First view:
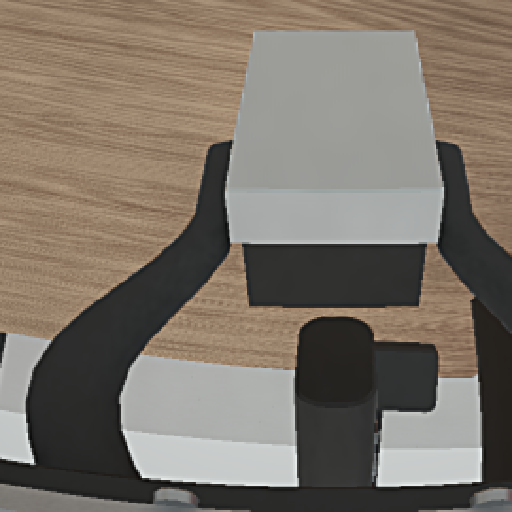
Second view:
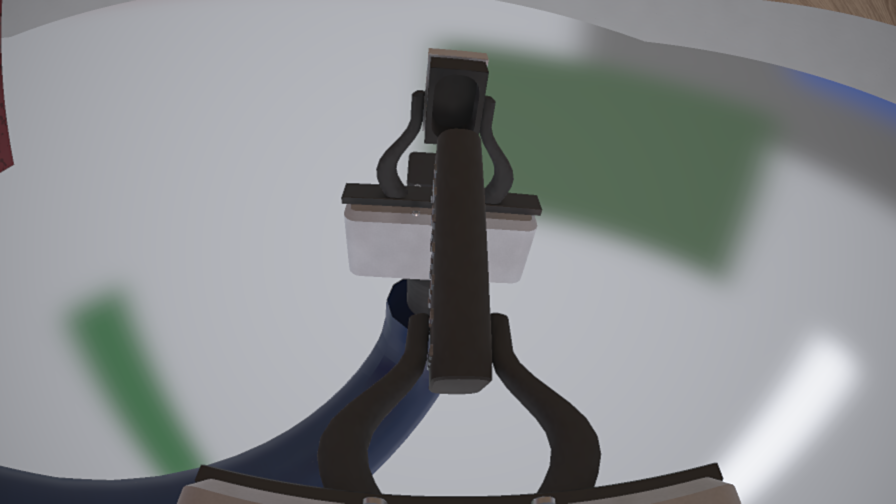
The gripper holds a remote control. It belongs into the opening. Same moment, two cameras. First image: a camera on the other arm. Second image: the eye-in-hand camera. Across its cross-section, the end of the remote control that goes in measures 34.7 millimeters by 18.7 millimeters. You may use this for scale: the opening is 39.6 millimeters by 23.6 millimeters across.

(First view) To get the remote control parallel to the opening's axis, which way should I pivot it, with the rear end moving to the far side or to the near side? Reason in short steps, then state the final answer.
Tip at (335, 356)
30 mm back along its center line: (335, 443)
If it were straight, that would be at (335, 420)
The difference has a component of 25.6 px to the near side
At about 3.2 px/mm, that's 25.6 / 3.2 = 8.0 mm
Its rear end leans asin(8.0 / 30) = 15° that way, so its tip points to the far side
Answer: far side
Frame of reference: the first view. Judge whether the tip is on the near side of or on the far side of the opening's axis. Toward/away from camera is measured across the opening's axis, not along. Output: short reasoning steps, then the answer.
The first view: tip at (335, 356), opening at (334, 220)
The second view: tip at (456, 155), opening at (454, 109)
Let g be the gap along the axis, d the offset away from the first view's camera, and s the offset to the right in the first view
s ≈ 0.3 mm
In the first view it looks 32.6 mm out along the axis: 0.72 g - 0.69 d = 32.6
In the second view it looks 20.6 mm out along the axis: 0.43 g - 0.89 d - 0.16 s = 20.6
Solving: g = 42.9 mm, d = -2.5 mm
Answer: near side
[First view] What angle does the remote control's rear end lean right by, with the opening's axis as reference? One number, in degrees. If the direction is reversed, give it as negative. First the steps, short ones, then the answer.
Tip at (335, 356)
30 mm back along its center line: (335, 443)
If it were straight, that would be at (335, 420)
The difference has a component of 0.2 px left
At about 3.87 px/mm, that's 0.2 / 3.87 = 0.1 mm
Its rear end leans asin(0.1 / 30) = 0° that way
Answer: 0
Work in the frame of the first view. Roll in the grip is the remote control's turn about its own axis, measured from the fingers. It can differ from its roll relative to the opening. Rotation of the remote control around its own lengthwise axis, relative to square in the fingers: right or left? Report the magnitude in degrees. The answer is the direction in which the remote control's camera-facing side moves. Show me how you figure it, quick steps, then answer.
Across its tip, its midline runs from (299, 355) to (372, 356)
Square in the fingers, that would run from (299, 353) to (372, 359)
So it's rolled about 7° right
Answer: 7° right
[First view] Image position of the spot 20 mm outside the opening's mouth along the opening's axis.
(334, 286)
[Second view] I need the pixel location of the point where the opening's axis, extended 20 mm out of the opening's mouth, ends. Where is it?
(456, 126)
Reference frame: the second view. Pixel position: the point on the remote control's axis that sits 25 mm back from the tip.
(457, 201)
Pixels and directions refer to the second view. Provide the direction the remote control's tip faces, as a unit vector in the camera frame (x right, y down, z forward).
[0.00, -0.88, 0.48]
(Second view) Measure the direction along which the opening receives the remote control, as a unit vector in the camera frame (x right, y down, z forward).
[-0.02, -0.72, 0.69]
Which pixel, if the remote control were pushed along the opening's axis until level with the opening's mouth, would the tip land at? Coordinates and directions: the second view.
(453, 113)
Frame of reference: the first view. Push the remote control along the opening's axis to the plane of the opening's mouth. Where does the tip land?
(336, 229)
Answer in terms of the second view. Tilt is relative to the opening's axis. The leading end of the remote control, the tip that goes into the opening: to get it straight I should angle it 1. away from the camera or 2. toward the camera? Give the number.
1
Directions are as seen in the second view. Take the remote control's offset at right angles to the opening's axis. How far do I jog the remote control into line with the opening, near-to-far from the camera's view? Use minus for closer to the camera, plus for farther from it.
-2.5 mm
